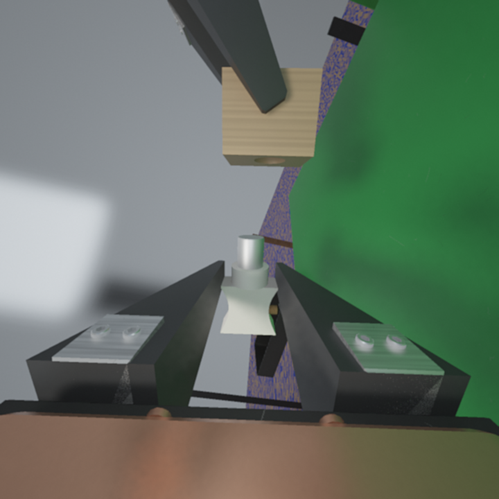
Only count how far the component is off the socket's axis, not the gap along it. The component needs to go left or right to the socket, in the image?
Right

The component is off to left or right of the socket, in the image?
Left

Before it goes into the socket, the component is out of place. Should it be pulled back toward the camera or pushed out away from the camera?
Pushed out

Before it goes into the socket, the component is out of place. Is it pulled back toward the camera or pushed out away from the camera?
Pulled back

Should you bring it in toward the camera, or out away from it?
Out away from it
